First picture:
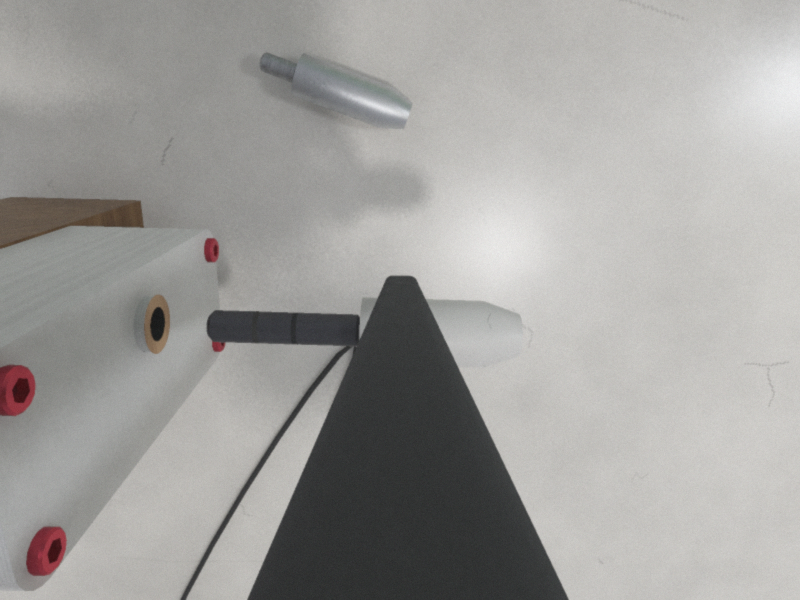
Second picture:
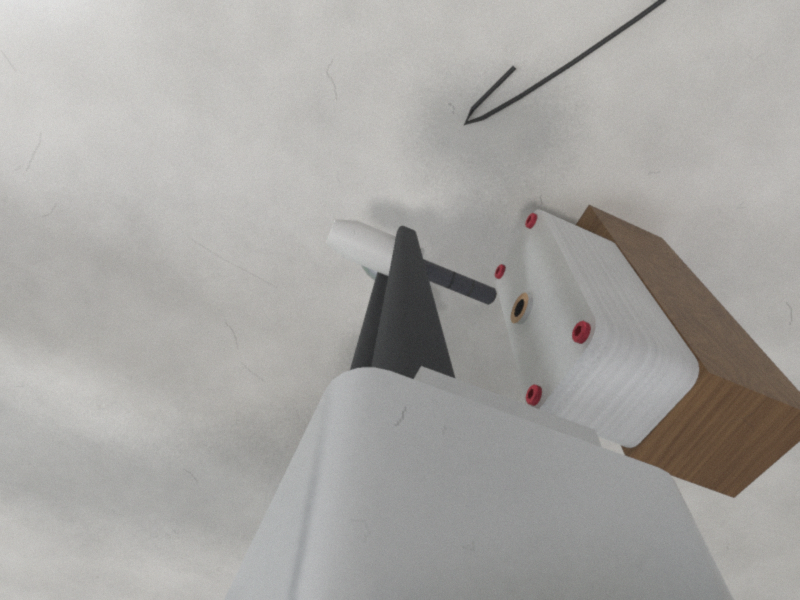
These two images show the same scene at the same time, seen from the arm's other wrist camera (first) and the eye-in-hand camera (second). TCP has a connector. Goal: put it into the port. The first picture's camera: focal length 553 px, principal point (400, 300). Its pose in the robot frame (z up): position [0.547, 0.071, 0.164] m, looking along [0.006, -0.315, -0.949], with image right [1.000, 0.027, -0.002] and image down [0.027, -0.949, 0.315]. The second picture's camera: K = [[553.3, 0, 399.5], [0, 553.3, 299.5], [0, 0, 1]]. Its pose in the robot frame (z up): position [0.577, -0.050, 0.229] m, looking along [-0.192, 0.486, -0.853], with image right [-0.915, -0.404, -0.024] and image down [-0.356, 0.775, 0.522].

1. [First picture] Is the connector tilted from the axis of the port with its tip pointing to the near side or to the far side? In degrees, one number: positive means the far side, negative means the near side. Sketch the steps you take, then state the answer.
If it were straight, the connector would be seen about 72° from end-on
It's seen about 71° from end-on
Its back end leans 72 - 71 = 1° to the near side, so its tip points to the far side
Answer: +1
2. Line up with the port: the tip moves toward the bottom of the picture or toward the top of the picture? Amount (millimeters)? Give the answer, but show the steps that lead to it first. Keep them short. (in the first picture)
Tip at (210, 325), port at (157, 324)
Gap along the axis ≈ 10.4 mm
Pushed straight in, it lands at (157, 324)
Its miss has a component of 0.4 px toward the bottom of the picture
Scale that way ≈ 5.06 px/mm
Offset = 0.4 / 5.06 = 0.1 mm
Answer: 0.1 mm up
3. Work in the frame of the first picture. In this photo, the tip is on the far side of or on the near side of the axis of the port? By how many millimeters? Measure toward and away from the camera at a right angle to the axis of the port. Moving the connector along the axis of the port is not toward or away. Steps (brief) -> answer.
The first picture: tip at (210, 325), port at (157, 324)
The second picture: tip at (493, 297), port at (519, 308)
Let g be the gap along the axis, d the offset away from the first picture's camera, and s the offset downward in the first picture
s ≈ 0.1 mm
In the first picture it looks 9.5 mm out along the axis: 0.92 g + 0.39 d = 9.5
In the second picture it looks -0.1 mm across the axis (down is positive): -0.73 d - 0.68 s = -0.1
Solving: g = 10.3 mm, d = 0.0 mm
Answer: 0.0 mm
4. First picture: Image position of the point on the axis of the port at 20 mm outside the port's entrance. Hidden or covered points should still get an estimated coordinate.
(258, 326)
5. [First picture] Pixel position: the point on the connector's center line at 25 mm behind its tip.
(336, 329)
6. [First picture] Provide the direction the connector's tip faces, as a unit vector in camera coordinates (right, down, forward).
[-1.00, -0.03, 0.00]
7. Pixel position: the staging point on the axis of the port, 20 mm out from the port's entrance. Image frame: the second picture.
(469, 287)
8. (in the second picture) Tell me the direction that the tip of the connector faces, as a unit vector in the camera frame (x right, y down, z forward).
[0.91, 0.36, 0.20]
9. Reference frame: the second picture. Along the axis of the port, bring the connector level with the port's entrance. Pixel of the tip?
(519, 307)
